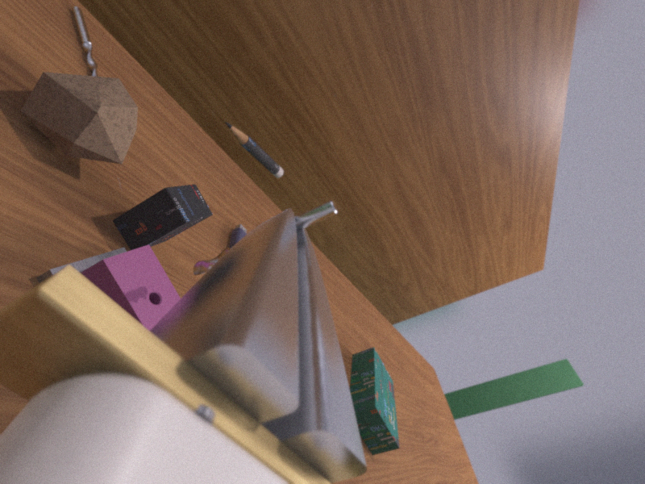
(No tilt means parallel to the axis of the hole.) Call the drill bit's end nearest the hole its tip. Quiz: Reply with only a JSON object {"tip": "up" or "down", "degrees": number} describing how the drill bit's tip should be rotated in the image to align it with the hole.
{"tip": "down", "degrees": 2.0}
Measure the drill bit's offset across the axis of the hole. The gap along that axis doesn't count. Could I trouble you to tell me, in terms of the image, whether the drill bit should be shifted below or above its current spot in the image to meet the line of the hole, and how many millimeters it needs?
Below, 4 mm
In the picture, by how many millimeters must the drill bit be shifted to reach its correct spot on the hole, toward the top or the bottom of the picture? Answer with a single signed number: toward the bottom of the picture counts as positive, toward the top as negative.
+4 mm
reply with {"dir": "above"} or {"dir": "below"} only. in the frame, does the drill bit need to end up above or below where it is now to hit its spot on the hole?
{"dir": "below"}
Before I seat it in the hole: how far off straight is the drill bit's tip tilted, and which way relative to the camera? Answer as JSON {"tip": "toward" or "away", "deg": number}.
{"tip": "away", "deg": 1.5}
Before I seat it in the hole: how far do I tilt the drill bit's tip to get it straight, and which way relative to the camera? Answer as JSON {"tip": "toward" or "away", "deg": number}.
{"tip": "toward", "deg": 1.5}
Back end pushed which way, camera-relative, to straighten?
Away from the camera.
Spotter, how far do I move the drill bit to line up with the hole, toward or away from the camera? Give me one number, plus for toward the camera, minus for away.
+4 mm
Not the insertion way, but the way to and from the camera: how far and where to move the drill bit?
4 mm closer to the camera
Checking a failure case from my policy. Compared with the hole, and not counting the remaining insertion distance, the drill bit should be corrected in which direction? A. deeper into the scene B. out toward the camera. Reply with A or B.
B
